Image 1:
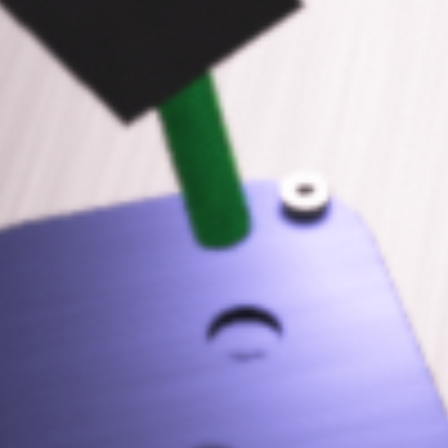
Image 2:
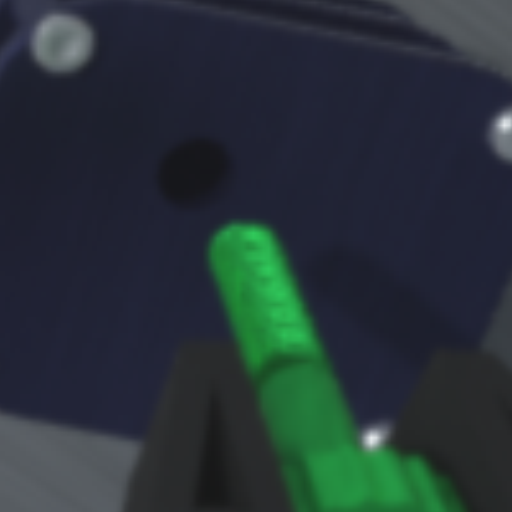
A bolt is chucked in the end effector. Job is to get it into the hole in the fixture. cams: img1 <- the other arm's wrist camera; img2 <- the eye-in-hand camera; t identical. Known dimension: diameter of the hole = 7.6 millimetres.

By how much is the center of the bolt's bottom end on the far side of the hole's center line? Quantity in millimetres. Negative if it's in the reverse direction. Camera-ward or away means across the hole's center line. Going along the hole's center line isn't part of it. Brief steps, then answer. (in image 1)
Image 1: tip at [224, 231], hole at [245, 331]
Image 2: tip at [244, 250], hole at [196, 174]
Let g be the gap along the axis, d the offset away from image 1's camera, and s the offset to the right in image 1
s ≈ -1.5 mm
In image 1 it looks 9.4 mm out along the axis: 0.7 g + 0.72 d = 9.4
In image 2 it looks 7.8 mm out along the axis: 0.45 g - 0.8 d - 0.4 s = 7.8
Solving: g = 14.4 mm, d = -0.9 mm
Final answer: -0.9
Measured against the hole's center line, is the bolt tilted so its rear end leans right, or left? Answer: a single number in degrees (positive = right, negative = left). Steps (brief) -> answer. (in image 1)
Tip at [224, 231]
10 mm back along its center line: [200, 149]
If it were straight, that would be at [219, 149]
The difference has a component of 19.0 px left
At about 11.22 px/mm, that's 19.0 / 11.22 = 1.7 mm
Its rear end leans asin(1.7 / 10) = 10° that way, so its tip points right
Final answer: -10
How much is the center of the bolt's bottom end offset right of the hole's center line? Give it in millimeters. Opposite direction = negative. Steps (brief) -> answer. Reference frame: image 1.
Tip at [224, 231], hole at [245, 331]
Gap along the axis ≈ 14.4 mm
Pushed straight in, it lands at [230, 339]
Its miss has a component of 15.2 px left
Scale that way ≈ 10.25 px/mm
Offset = 15.2 / 10.25 = 1.5 mm
Final answer: -1.5
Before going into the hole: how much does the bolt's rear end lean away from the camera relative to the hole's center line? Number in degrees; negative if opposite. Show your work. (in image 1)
If it were straight, the bolt would be seen about 47° from end-on
It's seen about 49° from end-on
Its rear end leans 49 - 47 = 2° away from the camera, so its tip points toward the camera
Final answer: 2
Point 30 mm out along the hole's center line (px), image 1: [233, 93]
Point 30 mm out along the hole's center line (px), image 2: [307, 311]
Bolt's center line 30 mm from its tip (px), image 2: [327, 471]
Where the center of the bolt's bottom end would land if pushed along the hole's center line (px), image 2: [197, 190]
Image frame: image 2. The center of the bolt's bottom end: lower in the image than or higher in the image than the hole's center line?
Lower
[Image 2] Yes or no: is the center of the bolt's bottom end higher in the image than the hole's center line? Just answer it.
No
